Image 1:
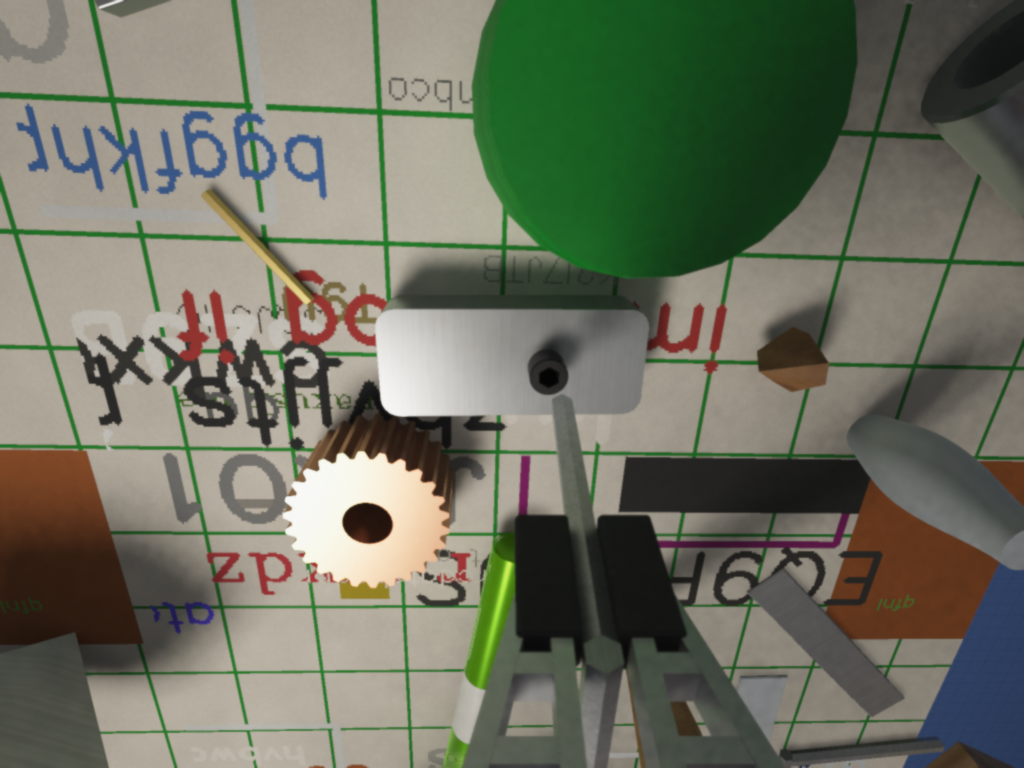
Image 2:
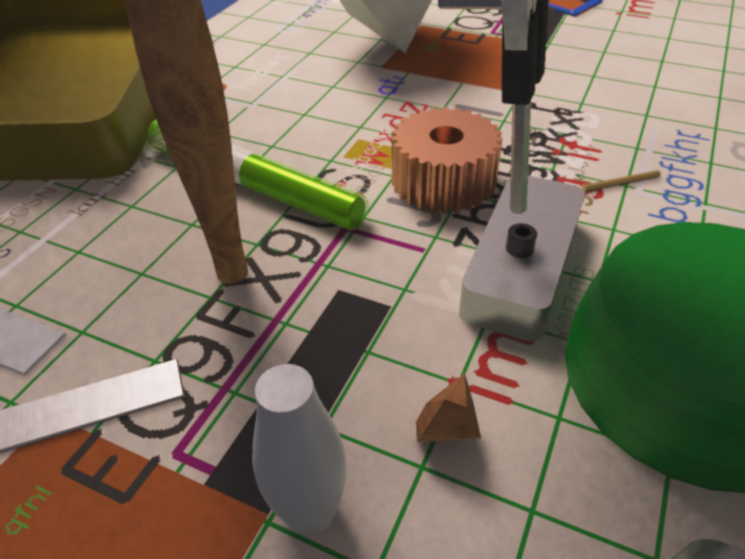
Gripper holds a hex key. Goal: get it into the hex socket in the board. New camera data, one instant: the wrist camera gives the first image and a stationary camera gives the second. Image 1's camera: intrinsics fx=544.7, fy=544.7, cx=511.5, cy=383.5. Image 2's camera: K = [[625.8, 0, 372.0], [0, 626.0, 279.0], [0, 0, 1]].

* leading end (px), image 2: (518, 210)
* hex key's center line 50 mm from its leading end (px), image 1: (587, 573)
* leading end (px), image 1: (561, 403)
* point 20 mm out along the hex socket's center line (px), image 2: (531, 182)
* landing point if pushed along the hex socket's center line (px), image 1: (556, 386)
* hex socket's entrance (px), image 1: (549, 377)
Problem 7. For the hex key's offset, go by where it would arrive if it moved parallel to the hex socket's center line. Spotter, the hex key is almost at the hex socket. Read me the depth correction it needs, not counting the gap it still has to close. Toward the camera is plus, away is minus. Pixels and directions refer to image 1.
+3 mm
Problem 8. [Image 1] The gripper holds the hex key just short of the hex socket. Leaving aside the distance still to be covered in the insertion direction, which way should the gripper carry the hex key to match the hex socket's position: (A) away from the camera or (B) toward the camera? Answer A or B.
B
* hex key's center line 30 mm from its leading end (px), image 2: (521, 124)
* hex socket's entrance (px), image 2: (522, 231)
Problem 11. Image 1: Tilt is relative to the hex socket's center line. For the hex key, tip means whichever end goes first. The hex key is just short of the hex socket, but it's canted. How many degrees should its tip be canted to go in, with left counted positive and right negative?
+4.3°
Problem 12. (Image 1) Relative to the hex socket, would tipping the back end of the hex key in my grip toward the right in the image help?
Yes
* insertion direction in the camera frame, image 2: [0.03, 0.71, 0.70]
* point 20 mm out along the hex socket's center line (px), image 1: (559, 412)
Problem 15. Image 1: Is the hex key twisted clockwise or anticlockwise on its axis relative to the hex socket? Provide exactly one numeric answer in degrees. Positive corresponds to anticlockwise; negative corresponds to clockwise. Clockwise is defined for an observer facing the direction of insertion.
0.9
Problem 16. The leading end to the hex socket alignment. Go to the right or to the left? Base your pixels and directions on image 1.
left
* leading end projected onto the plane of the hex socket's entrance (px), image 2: (514, 233)
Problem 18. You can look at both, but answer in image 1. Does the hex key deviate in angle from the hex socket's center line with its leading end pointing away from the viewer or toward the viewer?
toward
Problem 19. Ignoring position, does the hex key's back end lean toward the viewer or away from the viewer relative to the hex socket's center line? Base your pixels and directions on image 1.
away
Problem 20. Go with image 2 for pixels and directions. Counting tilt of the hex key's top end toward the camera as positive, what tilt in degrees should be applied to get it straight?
3.2°
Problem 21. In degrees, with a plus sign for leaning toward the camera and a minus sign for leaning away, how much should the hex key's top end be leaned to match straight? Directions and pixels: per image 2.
+3.2°
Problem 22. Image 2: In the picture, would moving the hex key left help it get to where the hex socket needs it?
No
